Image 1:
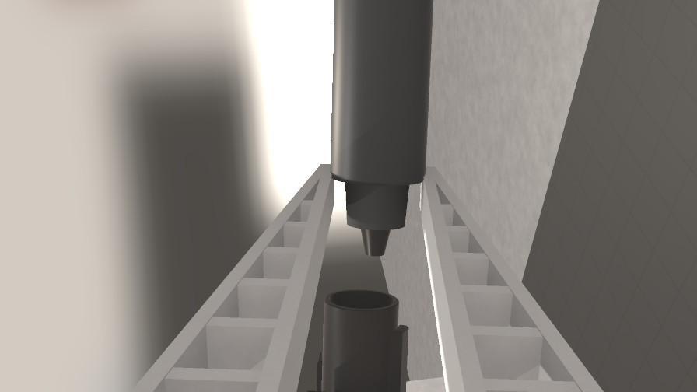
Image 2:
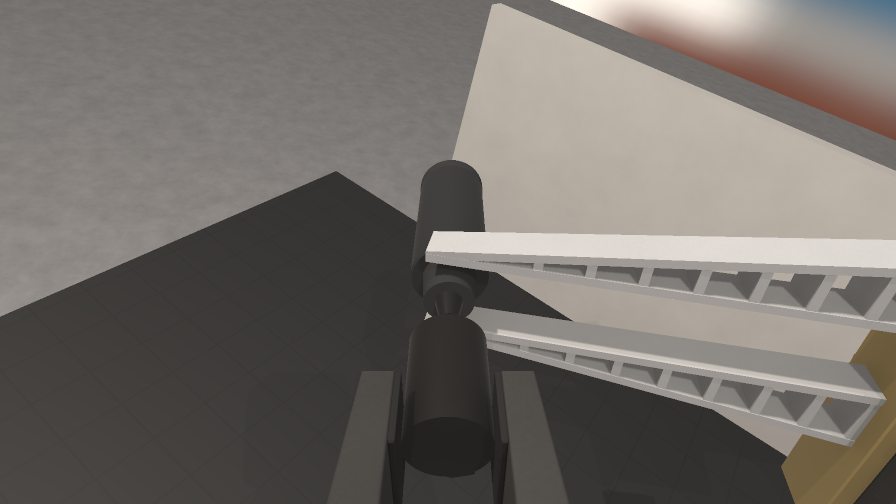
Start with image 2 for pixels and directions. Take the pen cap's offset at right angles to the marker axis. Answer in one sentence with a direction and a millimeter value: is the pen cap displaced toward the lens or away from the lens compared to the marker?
It is displaced 2.8 mm toward the lens.

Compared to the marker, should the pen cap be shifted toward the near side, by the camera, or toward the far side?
Toward the far side, 2.8 mm.
